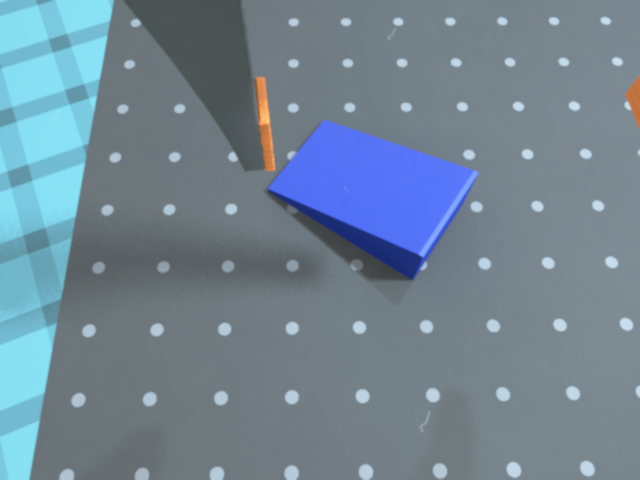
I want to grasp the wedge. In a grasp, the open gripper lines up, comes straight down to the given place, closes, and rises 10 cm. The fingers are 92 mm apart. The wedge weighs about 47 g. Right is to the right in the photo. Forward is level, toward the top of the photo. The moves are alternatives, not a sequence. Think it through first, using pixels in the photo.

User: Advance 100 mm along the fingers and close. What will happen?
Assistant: Open fingertips: (288, 287) and (511, 262)
Their height above the table: 12 mm
Way in: clear.
The fingers overlap it by 14 mm from their tips.
They meet a corner or a slope.
That's too steep for friction to hold.
Answer: It slips out as the fingers close.

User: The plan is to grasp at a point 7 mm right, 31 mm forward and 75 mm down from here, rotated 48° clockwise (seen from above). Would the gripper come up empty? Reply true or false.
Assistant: Open fingertips: (332, 114) and (522, 248)
Their height above the table: 37 mm
Way in: clear.
Between the pads: nothing. They close 11 mm short of it.
Answer: true
